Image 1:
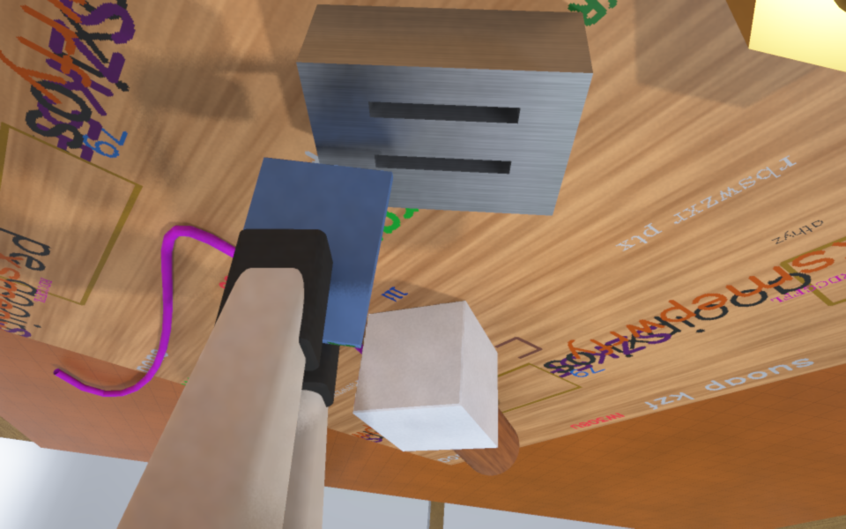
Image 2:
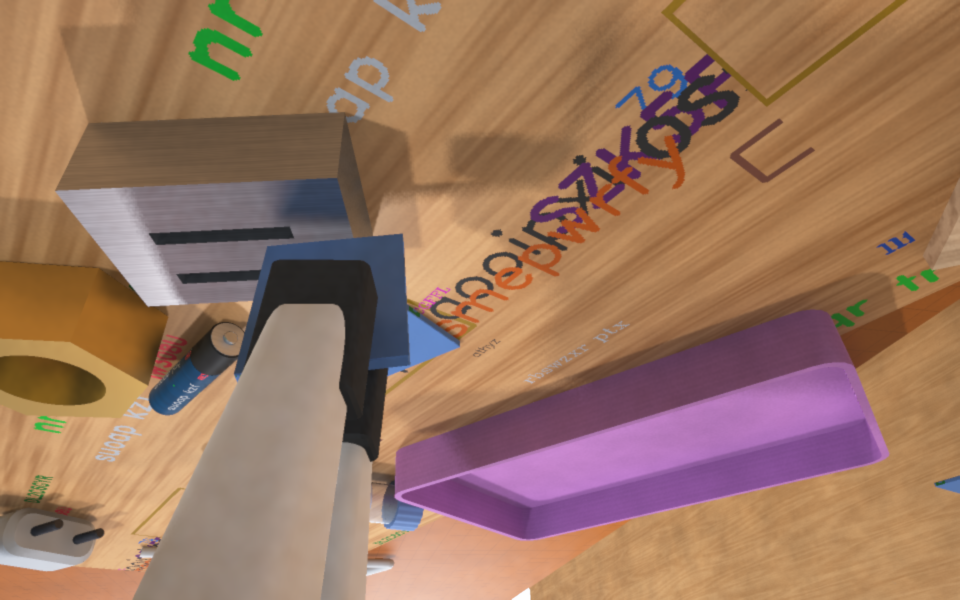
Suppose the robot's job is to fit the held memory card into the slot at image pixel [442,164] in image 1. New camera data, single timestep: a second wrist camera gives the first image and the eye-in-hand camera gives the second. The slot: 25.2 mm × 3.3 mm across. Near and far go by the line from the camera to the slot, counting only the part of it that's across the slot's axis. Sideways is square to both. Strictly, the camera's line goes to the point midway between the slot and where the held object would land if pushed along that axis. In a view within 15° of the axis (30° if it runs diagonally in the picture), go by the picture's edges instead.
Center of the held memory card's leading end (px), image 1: [328, 166]
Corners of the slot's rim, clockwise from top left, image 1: [374, 154], [511, 161], [509, 174], [375, 167]
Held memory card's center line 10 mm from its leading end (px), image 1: [317, 215]
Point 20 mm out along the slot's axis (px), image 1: [435, 250]
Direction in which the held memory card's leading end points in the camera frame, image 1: [0.15, -0.93, 0.33]
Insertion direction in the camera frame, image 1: [0.08, -0.81, 0.58]
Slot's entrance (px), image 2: [222, 235]
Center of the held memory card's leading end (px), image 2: [336, 243]
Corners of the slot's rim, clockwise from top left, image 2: [148, 233], [289, 226], [294, 238], [156, 245]
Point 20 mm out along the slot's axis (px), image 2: [198, 328]
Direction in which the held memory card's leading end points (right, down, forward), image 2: [-0.13, -0.62, 0.77]
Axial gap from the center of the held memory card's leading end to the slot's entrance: 3 mm
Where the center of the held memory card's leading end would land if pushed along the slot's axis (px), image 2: [337, 232]
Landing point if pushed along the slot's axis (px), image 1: [331, 156]
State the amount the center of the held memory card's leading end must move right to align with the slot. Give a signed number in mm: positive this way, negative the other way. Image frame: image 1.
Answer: 20
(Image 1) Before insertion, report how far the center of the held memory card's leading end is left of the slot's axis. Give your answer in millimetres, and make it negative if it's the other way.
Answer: 20
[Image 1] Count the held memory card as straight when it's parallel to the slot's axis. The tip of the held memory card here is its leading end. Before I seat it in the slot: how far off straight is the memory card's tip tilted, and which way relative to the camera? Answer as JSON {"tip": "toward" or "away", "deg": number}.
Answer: {"tip": "toward", "deg": 16}
